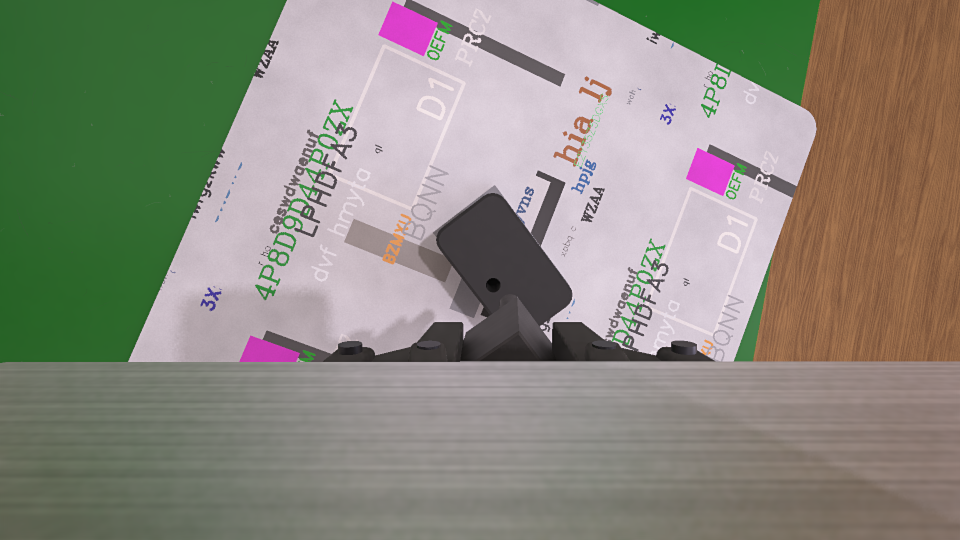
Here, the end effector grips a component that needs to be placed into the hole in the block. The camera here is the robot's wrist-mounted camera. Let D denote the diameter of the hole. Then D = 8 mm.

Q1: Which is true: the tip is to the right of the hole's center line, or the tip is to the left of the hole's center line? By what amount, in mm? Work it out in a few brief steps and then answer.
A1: Tip at (510, 303), hole at (493, 285)
Gap along the axis ≈ 83.5 mm
Pushed straight in, it lands at (501, 274)
Its miss has a component of 8.3 px to the right
Scale that way ≈ 1.86 px/mm
Offset = 8.3 / 1.86 = 4.5 mm
Final answer: right, 4.5 mm
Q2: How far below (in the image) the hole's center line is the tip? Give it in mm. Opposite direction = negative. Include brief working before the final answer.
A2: Tip at (510, 303), hole at (493, 285)
Gap along the axis ≈ 83.5 mm
Pushed straight in, it lands at (501, 274)
Its miss has a component of 11.1 px toward the top of the picture
Scale that way ≈ 1.84 px/mm
Offset = 11.1 / 1.84 = 6.0 mm
Final answer: -6.0
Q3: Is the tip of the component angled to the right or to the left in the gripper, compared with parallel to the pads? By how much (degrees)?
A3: right, 3°
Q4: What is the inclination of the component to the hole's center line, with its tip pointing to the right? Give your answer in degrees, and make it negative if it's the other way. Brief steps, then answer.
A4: Tip at (510, 303)
50 mm back along its center line: (509, 356)
If it were straight, that would be at (521, 342)
The difference has a component of 11.1 px to the left
At about 4.04 px/mm, that's 11.1 / 4.04 = 2.7 mm
Its back end leans asin(2.7 / 50) = 3° that way, so its tip points to the right
Final answer: +3
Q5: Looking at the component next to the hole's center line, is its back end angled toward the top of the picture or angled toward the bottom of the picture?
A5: down
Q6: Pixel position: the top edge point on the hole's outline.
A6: (493, 277)
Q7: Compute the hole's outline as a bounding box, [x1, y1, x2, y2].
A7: [485, 277, 500, 292]
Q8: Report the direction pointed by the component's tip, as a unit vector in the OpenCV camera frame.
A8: [0.07, -0.19, 0.98]
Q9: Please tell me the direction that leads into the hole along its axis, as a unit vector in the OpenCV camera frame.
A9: [0.01, -0.12, 0.99]
